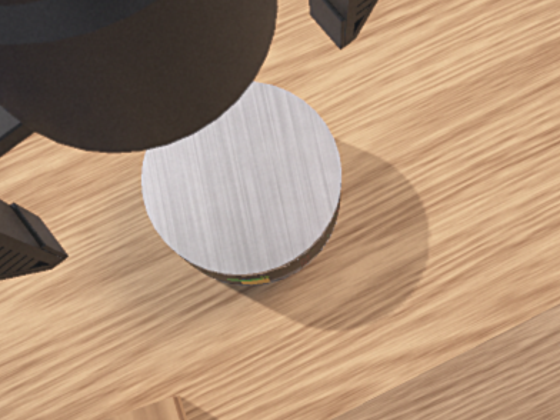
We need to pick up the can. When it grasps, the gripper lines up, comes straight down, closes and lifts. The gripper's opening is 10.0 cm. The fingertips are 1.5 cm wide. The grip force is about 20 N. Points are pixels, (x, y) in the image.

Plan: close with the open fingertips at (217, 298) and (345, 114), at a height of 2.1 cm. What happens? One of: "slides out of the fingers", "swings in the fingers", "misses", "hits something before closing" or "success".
success
